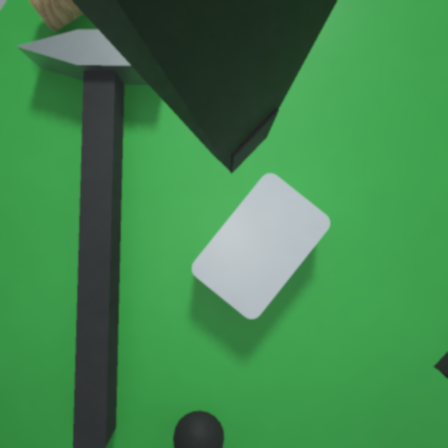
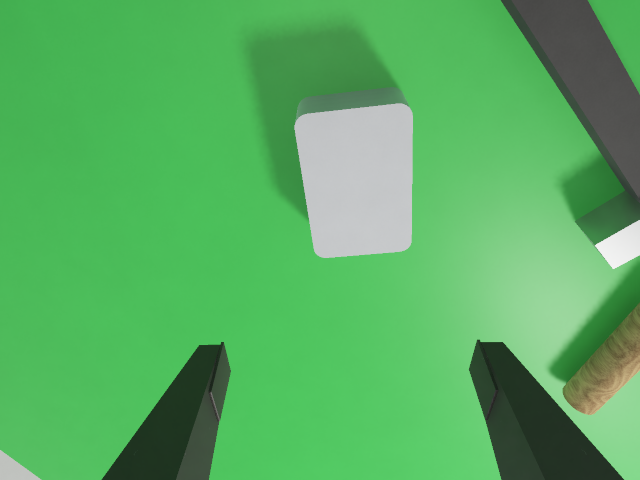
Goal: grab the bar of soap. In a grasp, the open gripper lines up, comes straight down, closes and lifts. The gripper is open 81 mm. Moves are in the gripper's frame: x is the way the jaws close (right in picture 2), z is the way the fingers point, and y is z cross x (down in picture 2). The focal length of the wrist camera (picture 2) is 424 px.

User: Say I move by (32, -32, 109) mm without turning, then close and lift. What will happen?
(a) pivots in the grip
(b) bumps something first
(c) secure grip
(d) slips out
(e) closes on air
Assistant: b

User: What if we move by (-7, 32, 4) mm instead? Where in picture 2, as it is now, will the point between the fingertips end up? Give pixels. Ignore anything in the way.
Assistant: (330, 401)

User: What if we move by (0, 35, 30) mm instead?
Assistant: (345, 352)

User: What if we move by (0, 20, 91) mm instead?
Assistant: (341, 240)

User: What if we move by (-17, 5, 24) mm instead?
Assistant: (302, 313)

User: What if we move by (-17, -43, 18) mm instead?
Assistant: (291, 216)

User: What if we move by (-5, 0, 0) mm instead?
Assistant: (333, 355)

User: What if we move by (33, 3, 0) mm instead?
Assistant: (447, 360)

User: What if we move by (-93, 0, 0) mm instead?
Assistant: (72, 358)
